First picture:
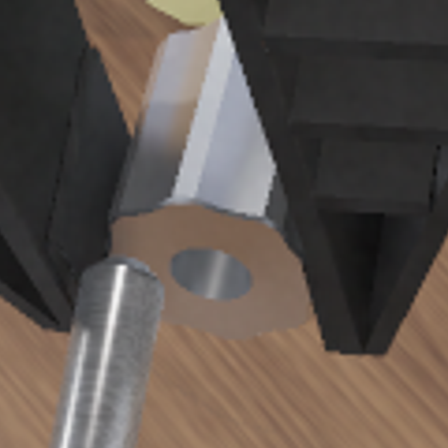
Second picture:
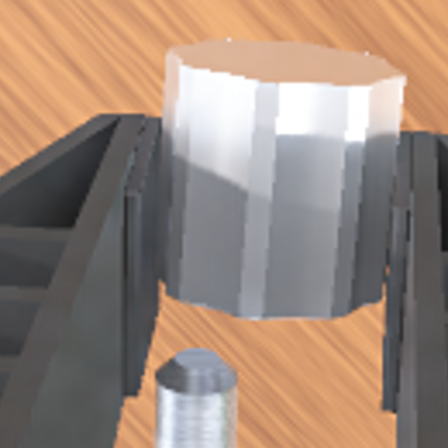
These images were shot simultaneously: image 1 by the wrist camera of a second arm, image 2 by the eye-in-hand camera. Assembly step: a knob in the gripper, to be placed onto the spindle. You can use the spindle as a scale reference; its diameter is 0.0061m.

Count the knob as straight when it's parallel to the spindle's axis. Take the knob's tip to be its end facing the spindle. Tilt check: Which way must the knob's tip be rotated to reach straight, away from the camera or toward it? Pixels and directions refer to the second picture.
The tip must be rotated 9° away from the camera.
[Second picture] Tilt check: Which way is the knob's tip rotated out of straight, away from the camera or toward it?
The tip is rotated 9° toward the camera.
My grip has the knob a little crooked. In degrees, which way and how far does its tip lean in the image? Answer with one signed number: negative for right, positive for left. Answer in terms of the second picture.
2°
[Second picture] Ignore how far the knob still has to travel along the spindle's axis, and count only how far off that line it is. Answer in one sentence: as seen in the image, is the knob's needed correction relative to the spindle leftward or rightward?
Its needed correction is leftward.
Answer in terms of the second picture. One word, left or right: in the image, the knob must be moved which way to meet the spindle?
left
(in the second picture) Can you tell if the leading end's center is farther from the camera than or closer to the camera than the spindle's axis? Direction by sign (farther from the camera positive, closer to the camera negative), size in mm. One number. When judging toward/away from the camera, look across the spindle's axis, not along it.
5.9
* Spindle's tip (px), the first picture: (126, 266)
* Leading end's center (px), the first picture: (210, 274)
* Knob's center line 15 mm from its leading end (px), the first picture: (252, 117)
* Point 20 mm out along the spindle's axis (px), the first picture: (171, 25)
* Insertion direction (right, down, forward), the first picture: [-0.15, 0.95, -0.28]
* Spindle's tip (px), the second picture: (197, 358)
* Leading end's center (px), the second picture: (268, 288)
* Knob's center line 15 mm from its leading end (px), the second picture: (283, 91)
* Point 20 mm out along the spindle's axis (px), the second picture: (202, 100)
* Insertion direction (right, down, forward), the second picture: [-0.07, 0.90, 0.43]
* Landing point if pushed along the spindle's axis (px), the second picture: (266, 323)
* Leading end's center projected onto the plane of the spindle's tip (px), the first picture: (204, 310)
